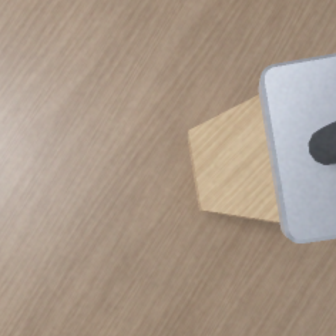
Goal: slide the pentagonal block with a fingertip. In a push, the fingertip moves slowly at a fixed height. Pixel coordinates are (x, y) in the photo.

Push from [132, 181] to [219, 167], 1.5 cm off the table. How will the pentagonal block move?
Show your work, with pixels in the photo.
In the photo, it goes mostly right.
The center of mass is at [246, 163].
The push's line passes through the center of mass.
Pushing right, through the center of mass, slides it with almost no turn.
Answer: It slides along with almost no turn.
